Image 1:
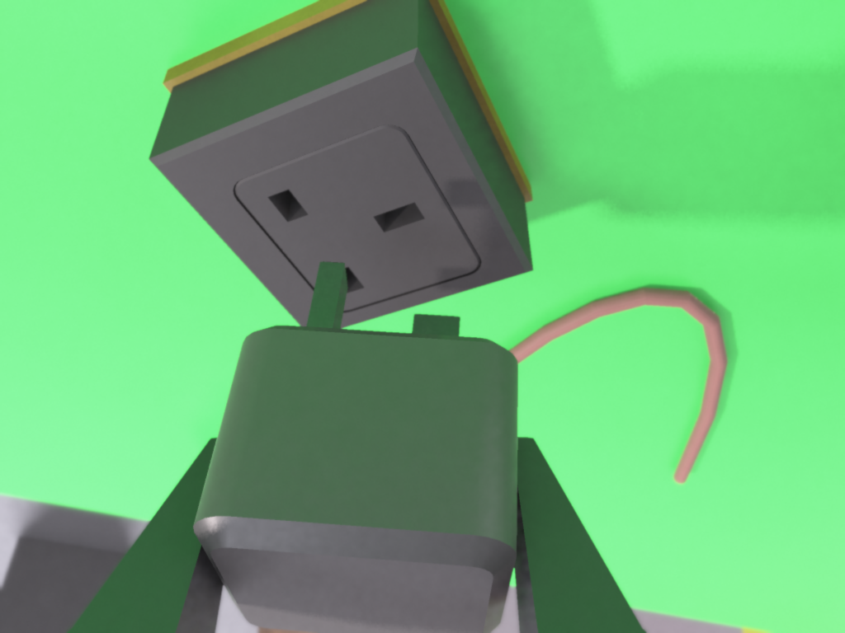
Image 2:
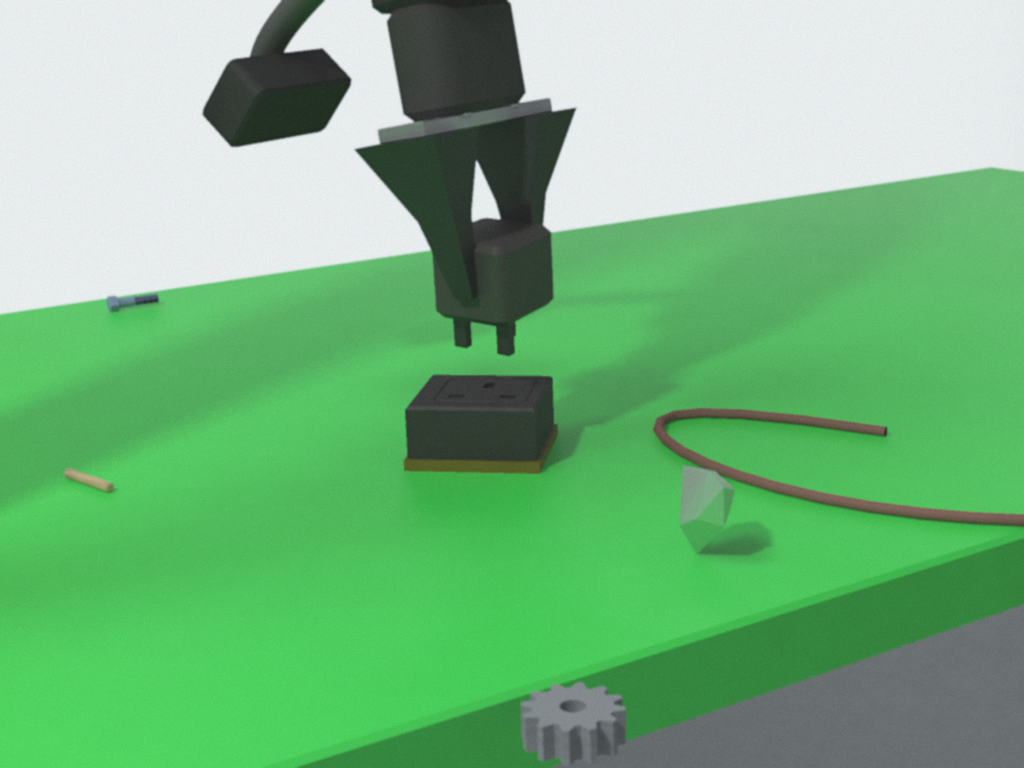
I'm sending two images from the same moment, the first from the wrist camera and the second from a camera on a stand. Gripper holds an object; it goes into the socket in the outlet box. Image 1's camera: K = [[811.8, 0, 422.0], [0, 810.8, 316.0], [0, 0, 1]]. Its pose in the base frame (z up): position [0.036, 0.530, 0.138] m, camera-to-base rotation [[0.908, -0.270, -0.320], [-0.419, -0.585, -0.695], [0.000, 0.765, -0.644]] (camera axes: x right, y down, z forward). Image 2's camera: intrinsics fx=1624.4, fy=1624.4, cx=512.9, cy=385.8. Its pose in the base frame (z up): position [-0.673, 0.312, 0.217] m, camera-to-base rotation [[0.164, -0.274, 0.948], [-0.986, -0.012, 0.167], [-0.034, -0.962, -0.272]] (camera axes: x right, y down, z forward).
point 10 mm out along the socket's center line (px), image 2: [485, 367]
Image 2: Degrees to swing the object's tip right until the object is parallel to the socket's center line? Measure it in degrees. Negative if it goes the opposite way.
-1
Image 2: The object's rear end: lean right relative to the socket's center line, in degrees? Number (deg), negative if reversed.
-1
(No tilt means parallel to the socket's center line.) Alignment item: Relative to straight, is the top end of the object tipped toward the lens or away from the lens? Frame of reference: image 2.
The top end is tipped 5° toward the lens.
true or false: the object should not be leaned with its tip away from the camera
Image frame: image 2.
true
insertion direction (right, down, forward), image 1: [0.00, -0.76, 0.64]
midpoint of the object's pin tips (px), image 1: [394, 317]
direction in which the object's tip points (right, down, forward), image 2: [0.05, 0.93, 0.36]
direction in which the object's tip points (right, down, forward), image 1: [0.08, -0.79, 0.61]
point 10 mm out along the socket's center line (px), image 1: [360, 268]
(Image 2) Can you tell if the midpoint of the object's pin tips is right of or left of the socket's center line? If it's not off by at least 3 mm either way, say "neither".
right
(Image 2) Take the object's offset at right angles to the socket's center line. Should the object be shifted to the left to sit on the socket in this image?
Yes
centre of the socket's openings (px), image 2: [486, 390]
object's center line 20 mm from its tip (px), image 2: [495, 298]
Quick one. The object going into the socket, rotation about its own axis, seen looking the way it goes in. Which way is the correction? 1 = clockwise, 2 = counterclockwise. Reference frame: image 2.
2
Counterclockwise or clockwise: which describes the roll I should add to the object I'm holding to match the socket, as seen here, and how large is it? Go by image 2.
Counterclockwise, 25°.
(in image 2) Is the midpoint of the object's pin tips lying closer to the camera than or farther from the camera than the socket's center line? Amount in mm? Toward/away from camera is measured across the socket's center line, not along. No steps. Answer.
3.6 mm farther
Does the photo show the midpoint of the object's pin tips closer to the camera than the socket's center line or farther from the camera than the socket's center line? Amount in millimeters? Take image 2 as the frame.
3.6 mm farther
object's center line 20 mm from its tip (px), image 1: [381, 416]
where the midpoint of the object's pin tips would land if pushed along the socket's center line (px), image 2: [499, 387]
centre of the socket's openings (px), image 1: [363, 230]
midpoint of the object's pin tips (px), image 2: [497, 343]
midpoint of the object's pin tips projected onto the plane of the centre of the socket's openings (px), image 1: [396, 239]
